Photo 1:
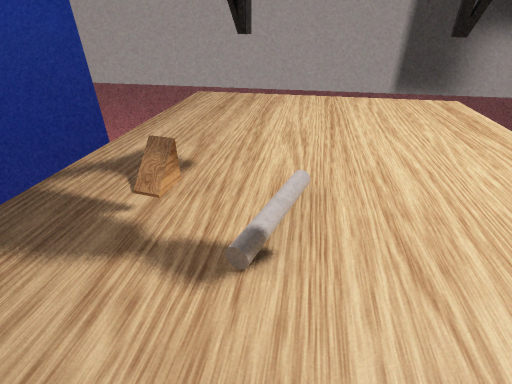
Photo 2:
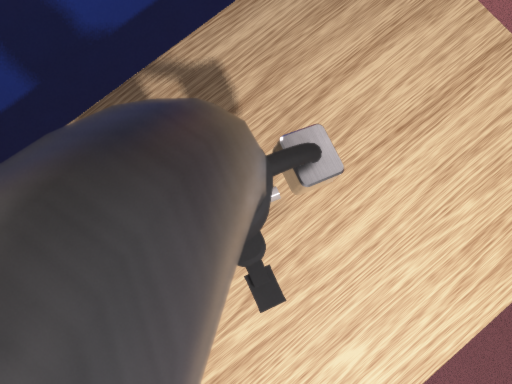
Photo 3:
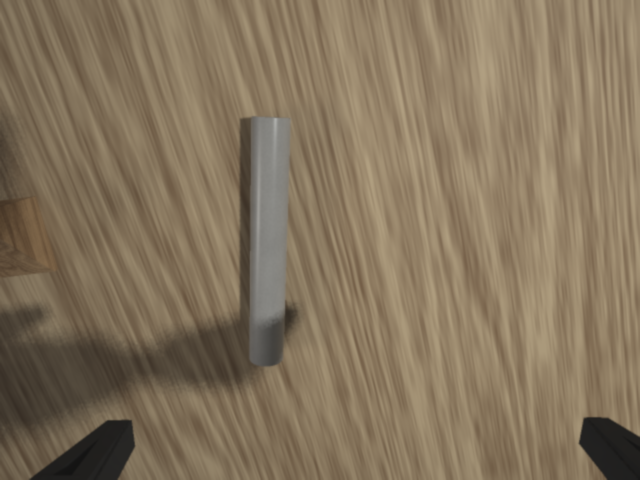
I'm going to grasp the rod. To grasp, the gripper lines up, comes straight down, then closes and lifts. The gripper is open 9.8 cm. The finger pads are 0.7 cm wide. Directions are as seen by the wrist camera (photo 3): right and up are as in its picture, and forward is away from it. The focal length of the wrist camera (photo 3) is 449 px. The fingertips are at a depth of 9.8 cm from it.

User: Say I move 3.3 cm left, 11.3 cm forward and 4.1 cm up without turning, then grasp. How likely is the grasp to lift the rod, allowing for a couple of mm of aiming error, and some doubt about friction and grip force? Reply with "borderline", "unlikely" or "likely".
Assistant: likely

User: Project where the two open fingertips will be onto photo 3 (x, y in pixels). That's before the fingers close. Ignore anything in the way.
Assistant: (163, 241) and (371, 241)
